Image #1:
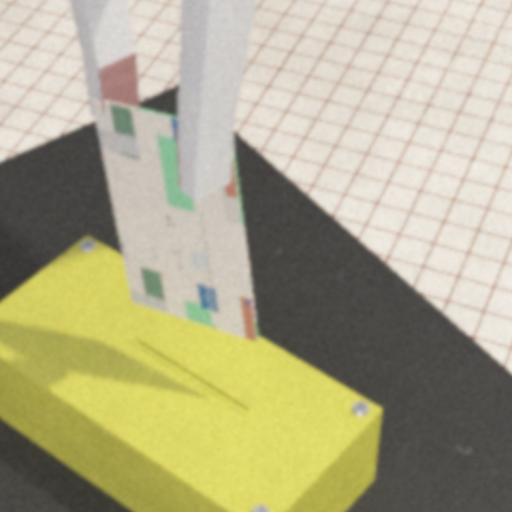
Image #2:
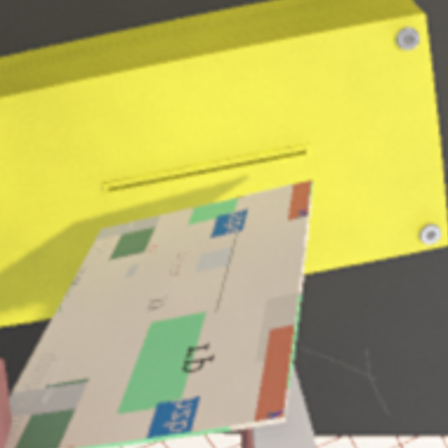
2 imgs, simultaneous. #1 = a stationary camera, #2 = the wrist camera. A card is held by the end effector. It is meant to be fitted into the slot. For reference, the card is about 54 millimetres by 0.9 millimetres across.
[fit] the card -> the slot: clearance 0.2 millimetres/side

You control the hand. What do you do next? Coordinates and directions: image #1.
Tilt the card's tail end 5° right and 8° closer to the camera, pivoting on its tip. Roll it 7° clockwise, as seen from its tail end. Move the card 1.6 mm left and 2.2 mm closer to the camera. Then guide it straight in.

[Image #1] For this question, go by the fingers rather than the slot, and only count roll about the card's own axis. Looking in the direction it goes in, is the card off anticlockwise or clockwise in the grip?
anticlockwise

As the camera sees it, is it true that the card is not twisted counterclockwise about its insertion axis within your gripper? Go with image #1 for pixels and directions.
No
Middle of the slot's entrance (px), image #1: [191, 373]
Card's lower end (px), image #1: [193, 321]
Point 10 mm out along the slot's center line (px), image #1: [190, 355]
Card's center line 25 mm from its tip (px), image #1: [184, 265]
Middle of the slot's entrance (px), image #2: [206, 171]
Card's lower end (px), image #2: [204, 206]
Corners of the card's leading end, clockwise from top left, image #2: [106, 227], [306, 180], [307, 183], [108, 230]
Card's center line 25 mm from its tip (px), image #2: [186, 257]
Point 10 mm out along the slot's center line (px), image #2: [206, 187]
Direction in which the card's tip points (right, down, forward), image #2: [0.17, -0.39, 0.90]
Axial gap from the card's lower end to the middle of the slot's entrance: 26.1 mm
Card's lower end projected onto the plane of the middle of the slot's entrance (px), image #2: [203, 162]
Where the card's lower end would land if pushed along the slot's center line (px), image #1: [195, 369]

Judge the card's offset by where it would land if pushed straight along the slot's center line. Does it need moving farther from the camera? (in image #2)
Yes.

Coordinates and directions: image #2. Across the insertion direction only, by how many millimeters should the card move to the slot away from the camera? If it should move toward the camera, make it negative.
+2.6 mm

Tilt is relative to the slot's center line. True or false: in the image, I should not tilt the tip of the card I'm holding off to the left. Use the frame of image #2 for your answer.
False

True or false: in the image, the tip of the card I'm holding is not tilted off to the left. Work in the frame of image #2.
True
